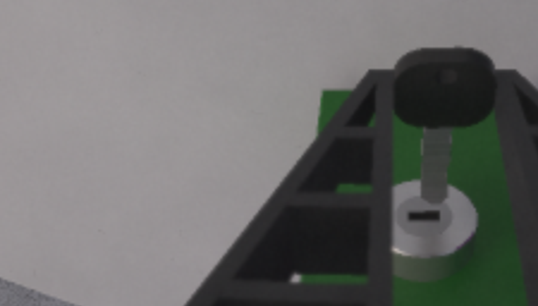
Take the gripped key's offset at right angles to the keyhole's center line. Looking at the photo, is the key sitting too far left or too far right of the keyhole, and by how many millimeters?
Too far right, 2 mm

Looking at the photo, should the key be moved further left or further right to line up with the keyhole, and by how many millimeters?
Further left, 2 mm

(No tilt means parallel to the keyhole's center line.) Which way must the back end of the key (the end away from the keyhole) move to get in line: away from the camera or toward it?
Away from the camera
